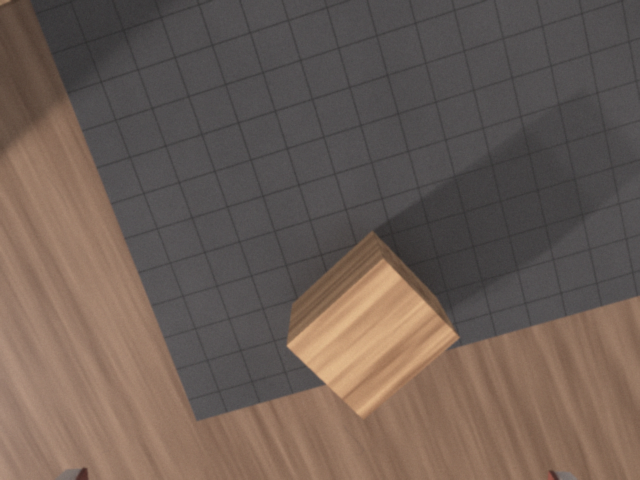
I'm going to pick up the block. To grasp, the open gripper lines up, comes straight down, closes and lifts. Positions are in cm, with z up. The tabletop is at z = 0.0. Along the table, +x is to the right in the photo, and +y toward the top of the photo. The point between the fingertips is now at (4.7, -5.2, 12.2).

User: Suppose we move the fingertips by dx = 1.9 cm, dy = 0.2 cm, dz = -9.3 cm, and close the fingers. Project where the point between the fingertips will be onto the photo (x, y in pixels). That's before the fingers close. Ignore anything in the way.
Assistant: (368, 323)

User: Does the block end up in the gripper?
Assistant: Yes
